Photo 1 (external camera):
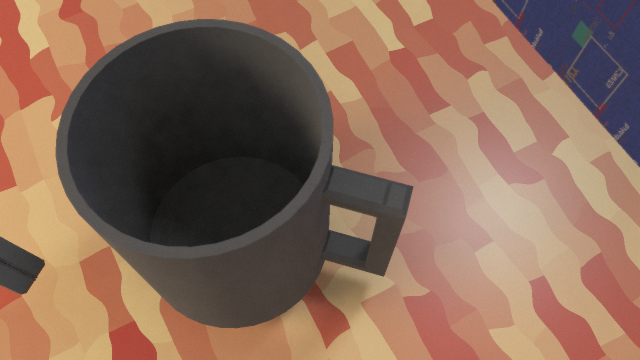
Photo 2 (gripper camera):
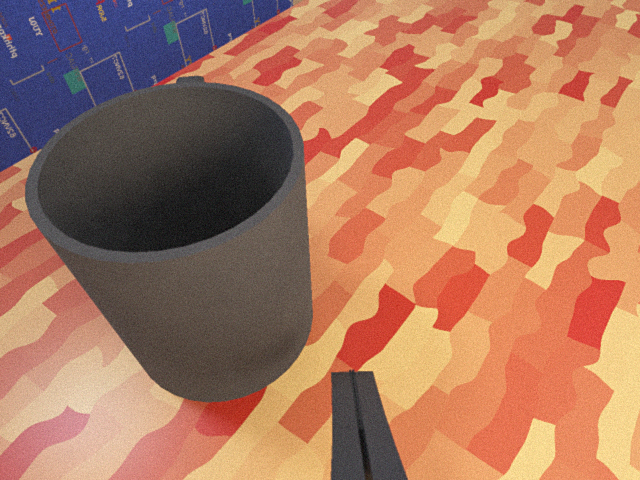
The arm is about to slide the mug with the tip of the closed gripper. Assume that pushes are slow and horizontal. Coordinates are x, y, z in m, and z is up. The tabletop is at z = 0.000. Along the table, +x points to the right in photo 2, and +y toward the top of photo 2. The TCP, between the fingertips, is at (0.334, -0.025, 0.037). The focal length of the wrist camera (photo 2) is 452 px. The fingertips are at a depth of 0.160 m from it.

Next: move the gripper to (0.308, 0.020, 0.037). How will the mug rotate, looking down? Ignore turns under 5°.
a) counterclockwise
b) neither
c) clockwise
a
